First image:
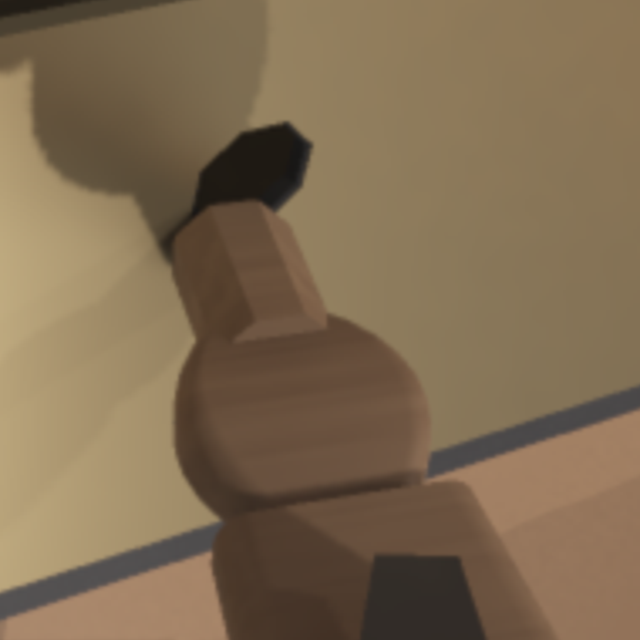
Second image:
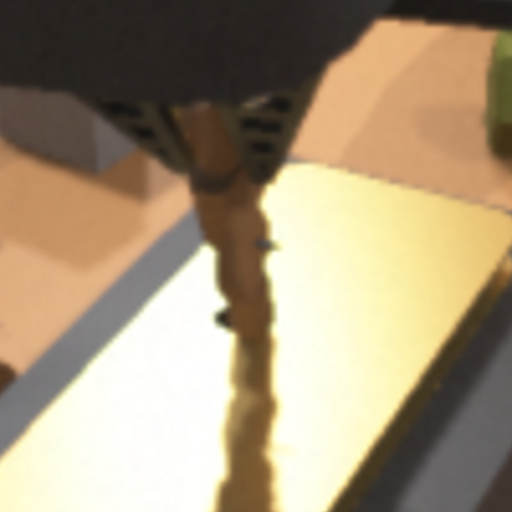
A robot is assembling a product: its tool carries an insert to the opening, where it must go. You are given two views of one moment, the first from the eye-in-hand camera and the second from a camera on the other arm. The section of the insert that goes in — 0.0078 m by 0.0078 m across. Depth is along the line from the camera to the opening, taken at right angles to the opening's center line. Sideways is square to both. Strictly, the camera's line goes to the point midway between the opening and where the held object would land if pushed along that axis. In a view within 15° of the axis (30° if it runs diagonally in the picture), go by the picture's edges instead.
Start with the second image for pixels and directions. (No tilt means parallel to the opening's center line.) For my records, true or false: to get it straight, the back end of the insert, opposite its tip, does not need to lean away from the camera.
False
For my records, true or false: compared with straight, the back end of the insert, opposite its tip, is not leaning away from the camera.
True
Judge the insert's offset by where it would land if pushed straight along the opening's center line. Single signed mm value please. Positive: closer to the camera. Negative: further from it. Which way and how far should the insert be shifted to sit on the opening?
-3.3
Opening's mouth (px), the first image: (252, 180)
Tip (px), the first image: (228, 245)
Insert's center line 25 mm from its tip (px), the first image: (341, 528)
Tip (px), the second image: (254, 323)
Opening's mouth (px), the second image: (236, 318)
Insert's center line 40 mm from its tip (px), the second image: (223, 143)
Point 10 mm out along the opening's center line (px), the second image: (236, 268)
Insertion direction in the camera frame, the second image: [0.00, 0.70, 0.71]
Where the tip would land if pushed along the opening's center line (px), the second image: (254, 329)
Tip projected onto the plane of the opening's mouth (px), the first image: (219, 234)
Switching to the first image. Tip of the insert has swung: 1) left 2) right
2
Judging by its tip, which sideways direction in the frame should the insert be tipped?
Left
